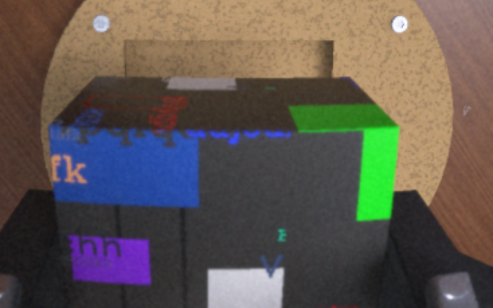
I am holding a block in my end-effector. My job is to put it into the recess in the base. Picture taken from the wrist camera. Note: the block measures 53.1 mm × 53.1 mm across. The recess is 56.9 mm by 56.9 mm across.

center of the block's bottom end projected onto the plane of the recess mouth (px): x=221, y=140
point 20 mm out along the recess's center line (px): x=229, y=168
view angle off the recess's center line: 20 degrees
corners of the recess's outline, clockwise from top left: x=123, y=39, x=333, y=40, x=323, y=227, x=131, y=227
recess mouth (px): x=228, y=140
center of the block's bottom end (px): x=222, y=194
